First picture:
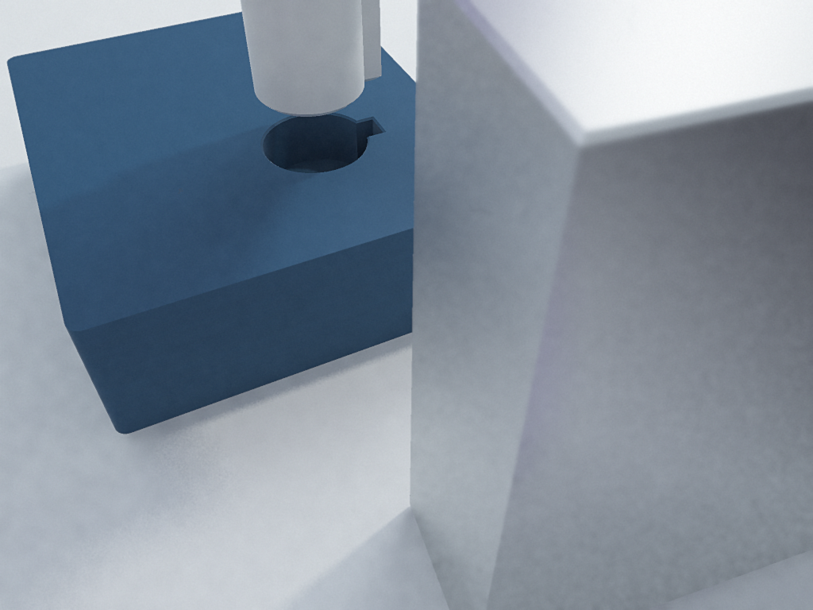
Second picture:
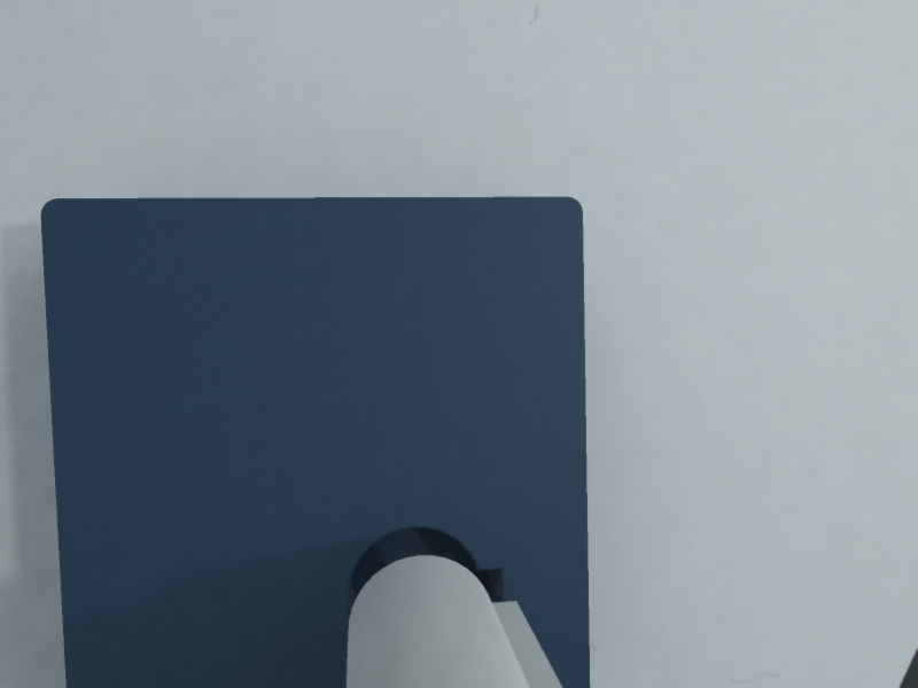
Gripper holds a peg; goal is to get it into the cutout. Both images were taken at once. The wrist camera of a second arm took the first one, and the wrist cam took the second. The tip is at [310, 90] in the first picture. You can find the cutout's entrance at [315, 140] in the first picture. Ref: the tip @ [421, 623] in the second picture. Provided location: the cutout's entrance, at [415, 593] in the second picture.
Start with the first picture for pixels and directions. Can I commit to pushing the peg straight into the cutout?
Yes. It's lined up and straight, so slide it straight in.
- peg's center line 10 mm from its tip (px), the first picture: [305, 41]
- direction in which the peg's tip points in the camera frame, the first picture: [-0.01, 0.69, 0.72]
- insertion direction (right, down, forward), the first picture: [0.00, 0.69, 0.72]
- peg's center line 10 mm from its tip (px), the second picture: [427, 656]
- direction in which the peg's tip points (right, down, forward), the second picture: [-0.14, -0.05, 0.99]
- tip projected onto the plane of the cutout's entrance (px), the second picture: [415, 593]
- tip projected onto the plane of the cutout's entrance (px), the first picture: [315, 140]
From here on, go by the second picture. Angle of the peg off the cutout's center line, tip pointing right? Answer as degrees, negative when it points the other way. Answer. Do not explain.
0
